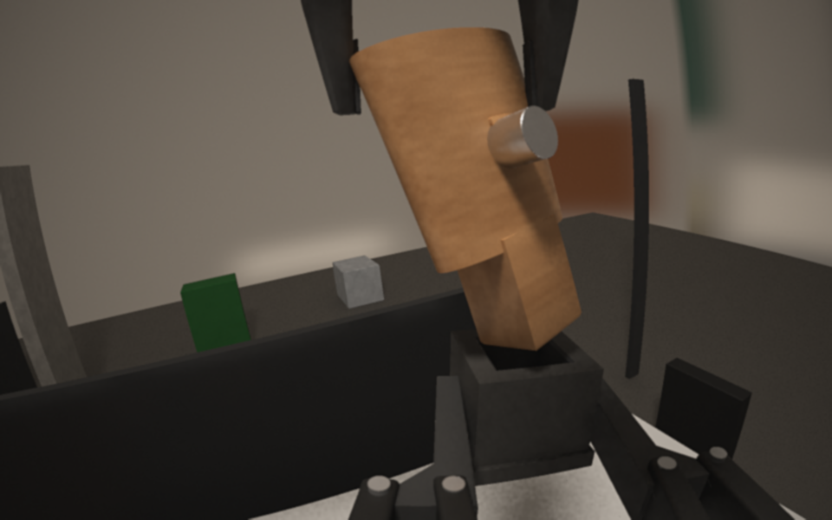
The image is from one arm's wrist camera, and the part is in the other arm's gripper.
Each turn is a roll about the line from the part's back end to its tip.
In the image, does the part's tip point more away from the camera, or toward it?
away
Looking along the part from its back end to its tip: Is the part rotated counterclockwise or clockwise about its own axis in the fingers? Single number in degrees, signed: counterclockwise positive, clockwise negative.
28
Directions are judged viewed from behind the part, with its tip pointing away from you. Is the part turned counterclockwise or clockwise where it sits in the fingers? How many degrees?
counterclockwise, 28°
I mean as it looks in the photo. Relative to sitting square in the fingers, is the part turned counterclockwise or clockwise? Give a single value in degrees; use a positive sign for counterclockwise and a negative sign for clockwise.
28
